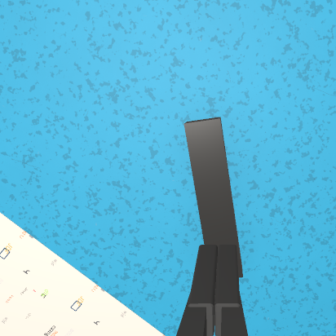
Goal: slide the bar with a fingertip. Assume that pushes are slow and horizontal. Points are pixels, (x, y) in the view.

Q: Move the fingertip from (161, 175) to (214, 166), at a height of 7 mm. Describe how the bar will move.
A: It slides, and turns clockwise by about 20° (seen from above).
